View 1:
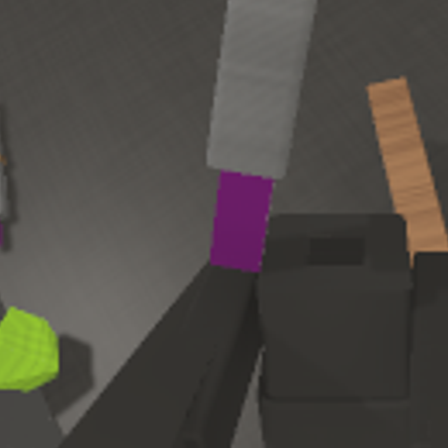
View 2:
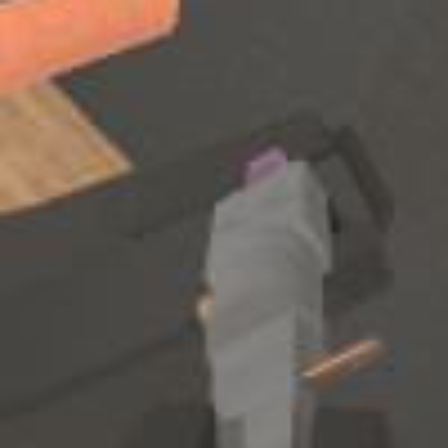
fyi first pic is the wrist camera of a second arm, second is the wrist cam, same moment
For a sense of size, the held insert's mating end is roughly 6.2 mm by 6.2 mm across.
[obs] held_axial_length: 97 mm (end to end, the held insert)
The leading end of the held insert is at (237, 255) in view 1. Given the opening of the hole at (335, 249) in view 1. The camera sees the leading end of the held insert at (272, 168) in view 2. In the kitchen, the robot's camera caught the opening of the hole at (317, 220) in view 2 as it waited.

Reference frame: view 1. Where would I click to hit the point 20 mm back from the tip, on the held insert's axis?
(258, 108)
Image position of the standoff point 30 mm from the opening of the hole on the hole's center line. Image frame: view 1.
(329, 19)
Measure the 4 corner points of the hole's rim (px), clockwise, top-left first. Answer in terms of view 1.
(309, 235), (363, 235), (363, 264), (306, 265)
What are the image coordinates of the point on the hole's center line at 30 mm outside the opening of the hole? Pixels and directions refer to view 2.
(301, 265)
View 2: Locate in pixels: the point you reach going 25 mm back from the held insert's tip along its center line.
(270, 224)
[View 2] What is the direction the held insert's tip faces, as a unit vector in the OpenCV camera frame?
[-0.06, -0.44, 0.90]
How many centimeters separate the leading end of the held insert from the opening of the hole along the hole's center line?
0.08 cm
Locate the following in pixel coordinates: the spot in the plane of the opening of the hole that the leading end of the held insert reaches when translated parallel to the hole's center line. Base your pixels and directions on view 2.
(272, 168)
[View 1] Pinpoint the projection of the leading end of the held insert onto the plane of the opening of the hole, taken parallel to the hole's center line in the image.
(237, 260)
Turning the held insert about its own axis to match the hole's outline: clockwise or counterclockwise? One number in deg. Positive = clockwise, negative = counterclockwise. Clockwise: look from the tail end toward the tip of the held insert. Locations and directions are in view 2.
0.1
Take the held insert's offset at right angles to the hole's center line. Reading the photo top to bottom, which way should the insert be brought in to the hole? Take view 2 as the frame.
Toward the bottom
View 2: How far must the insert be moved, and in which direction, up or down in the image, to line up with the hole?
9.6 mm down
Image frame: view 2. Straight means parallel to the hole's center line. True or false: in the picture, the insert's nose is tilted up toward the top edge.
True
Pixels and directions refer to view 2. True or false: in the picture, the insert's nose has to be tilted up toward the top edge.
False
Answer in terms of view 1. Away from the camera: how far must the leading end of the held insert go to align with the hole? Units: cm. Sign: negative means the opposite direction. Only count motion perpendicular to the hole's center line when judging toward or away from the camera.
0.12
